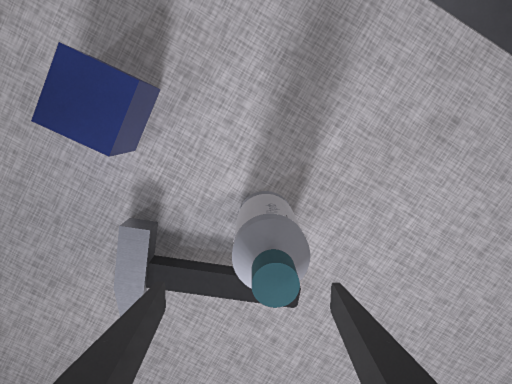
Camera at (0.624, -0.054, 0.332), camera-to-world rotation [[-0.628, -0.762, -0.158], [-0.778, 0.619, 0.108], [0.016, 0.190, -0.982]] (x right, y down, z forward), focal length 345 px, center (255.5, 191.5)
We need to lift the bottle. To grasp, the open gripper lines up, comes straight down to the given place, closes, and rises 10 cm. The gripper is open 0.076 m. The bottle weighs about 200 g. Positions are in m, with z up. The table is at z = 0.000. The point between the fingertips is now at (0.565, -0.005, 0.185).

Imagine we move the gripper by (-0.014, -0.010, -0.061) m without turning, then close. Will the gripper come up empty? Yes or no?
No

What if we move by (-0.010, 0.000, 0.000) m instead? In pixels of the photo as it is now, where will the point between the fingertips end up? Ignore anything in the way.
(261, 309)

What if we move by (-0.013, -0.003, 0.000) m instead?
(270, 311)

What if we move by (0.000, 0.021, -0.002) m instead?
(213, 319)

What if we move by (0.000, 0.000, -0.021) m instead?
(248, 275)
